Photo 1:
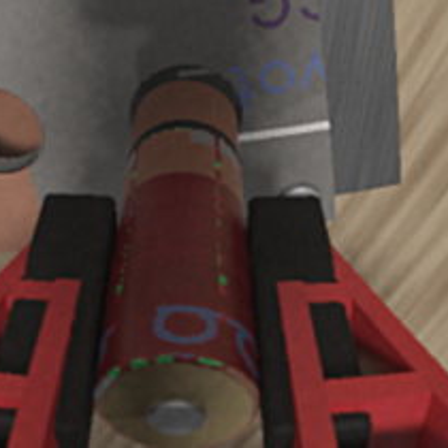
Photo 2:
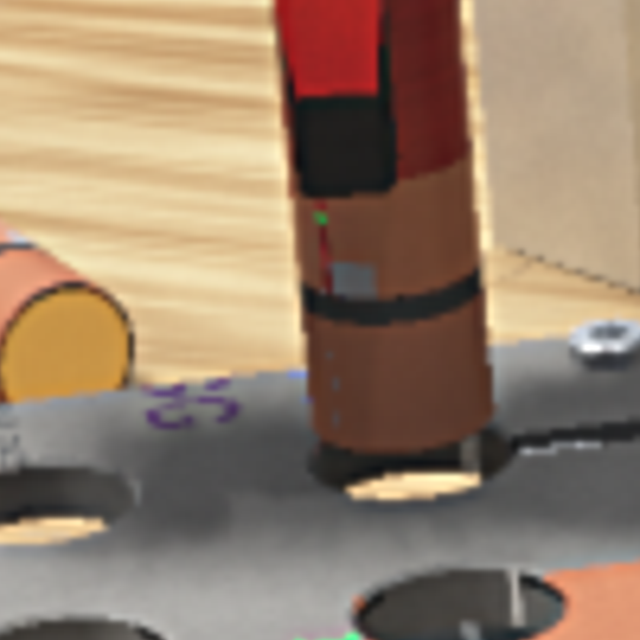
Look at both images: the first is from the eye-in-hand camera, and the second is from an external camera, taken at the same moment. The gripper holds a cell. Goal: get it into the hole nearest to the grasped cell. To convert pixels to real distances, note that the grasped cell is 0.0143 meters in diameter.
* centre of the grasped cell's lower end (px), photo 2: [403, 420]
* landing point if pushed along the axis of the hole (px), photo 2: [406, 454]
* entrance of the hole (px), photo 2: [411, 454]
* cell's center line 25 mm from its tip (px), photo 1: [182, 235]
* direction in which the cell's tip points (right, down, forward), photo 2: [0.09, 0.93, 0.35]
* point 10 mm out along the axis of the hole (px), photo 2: [400, 335]
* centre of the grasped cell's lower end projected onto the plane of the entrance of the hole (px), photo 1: [185, 112]
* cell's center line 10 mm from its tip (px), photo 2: [392, 300]
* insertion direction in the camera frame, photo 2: [0.09, 0.93, 0.34]
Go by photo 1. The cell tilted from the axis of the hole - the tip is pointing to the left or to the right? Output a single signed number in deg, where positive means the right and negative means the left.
0
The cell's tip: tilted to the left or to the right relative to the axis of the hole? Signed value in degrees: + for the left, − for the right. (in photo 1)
0
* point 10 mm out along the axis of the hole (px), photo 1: [184, 152]
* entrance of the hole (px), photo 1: [185, 115]
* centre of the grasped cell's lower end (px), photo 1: [185, 123]
